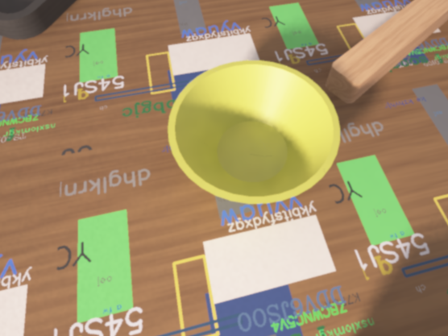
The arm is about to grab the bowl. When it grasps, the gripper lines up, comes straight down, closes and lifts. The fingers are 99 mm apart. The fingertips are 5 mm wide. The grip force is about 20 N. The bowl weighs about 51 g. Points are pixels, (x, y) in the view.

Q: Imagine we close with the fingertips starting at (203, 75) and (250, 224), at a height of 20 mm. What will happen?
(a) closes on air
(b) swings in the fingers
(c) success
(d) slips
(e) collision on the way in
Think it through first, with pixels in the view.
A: Way in: clear.
The fingers overlap it by 13 mm from their tips.
Width at the pads: 83 mm
Once gripped, the pads press on it about 20° from head-on.
Weight: about 51 g
Center of mass: (253, 140), 17 mm horizontally from the middle of where it's gripped
The pads can hold that.
Answer: c
